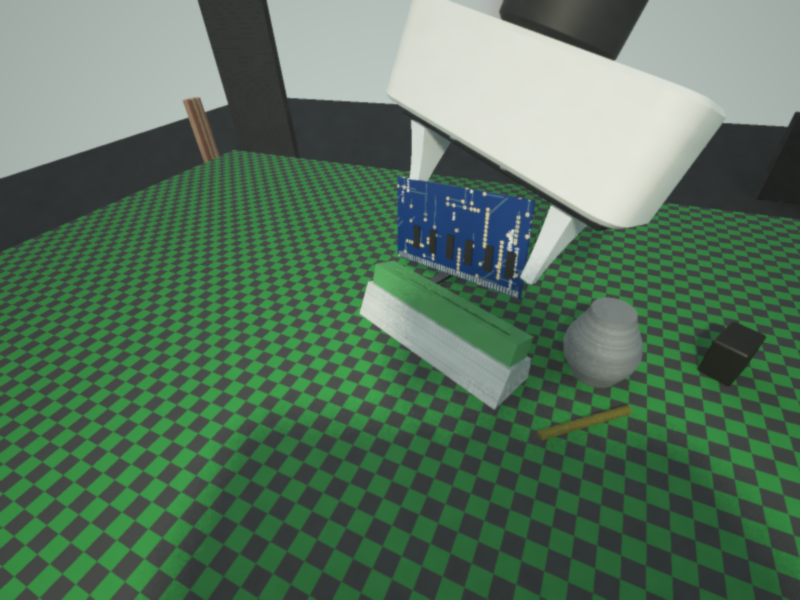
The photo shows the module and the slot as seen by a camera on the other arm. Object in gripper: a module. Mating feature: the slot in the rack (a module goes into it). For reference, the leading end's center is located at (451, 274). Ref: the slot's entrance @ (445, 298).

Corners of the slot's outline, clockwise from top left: (394, 270), (396, 269), (508, 332), (506, 333)
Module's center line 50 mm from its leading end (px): (457, 192)
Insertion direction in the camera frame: [-0.17, 0.89, 0.43]
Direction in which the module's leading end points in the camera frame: [-0.02, 0.91, 0.42]
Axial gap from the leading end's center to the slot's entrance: 16.8 mm
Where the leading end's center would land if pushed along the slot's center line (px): (445, 298)
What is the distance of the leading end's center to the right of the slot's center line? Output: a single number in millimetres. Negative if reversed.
0.3
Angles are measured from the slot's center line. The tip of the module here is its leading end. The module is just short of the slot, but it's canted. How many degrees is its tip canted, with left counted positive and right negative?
-9°
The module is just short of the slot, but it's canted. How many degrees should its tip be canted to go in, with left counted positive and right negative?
+9°
